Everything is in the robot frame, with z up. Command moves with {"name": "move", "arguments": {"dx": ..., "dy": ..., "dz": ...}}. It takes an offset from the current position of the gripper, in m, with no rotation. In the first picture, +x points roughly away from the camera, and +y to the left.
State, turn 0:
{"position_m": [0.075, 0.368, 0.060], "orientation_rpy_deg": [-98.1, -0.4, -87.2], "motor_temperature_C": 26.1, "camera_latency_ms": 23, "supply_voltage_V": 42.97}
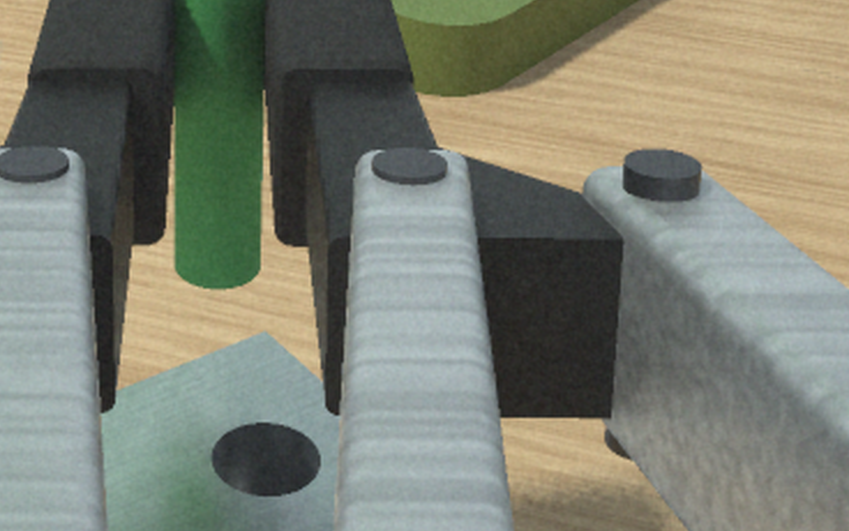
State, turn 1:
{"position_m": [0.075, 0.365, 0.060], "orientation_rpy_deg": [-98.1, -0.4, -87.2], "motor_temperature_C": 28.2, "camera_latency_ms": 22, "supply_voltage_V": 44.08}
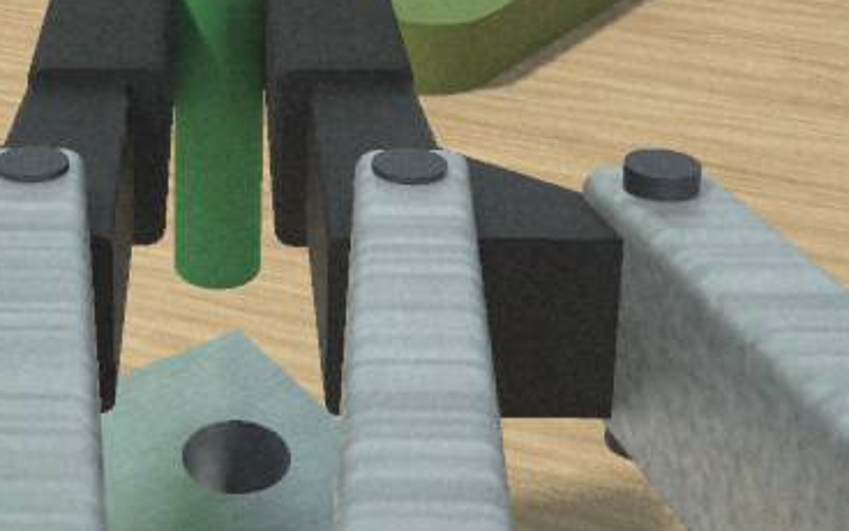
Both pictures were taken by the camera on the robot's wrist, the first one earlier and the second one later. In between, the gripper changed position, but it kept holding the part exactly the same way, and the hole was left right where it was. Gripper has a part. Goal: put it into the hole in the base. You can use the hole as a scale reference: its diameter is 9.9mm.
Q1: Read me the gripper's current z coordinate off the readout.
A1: 0.060 m

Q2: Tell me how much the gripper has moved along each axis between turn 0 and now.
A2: [0.000, -0.003, 0.000]
